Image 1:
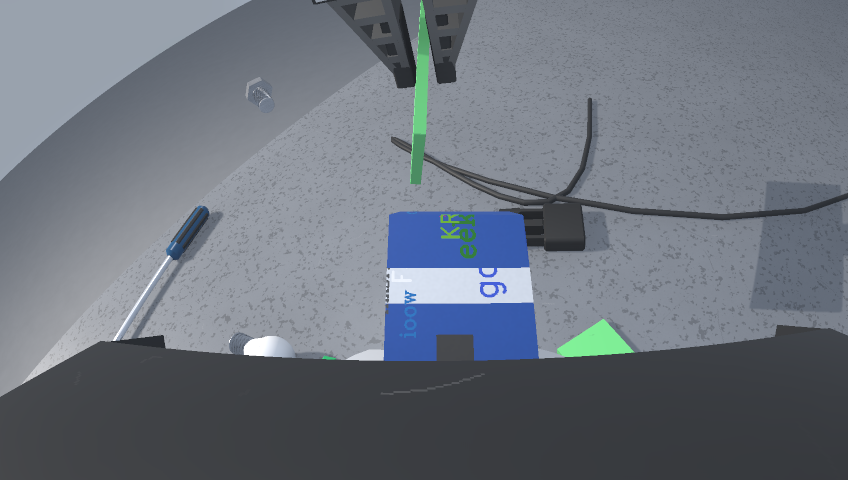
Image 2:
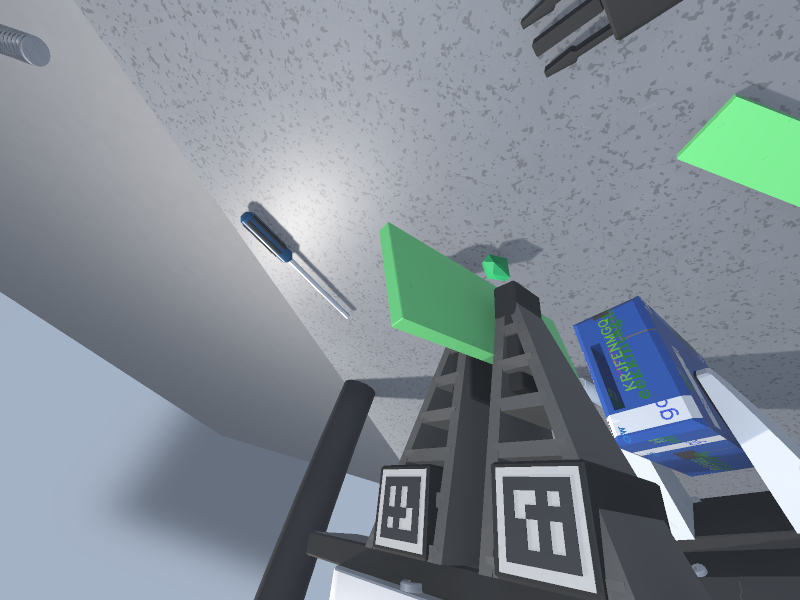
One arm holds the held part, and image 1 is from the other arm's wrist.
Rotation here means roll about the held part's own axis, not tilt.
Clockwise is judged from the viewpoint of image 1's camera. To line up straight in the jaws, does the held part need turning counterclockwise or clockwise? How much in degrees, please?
12° counterclockwise
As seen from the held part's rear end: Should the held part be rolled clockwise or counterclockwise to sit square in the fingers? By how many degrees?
12° clockwise
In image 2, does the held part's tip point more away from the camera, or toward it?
Away
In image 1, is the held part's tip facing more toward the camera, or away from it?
Toward
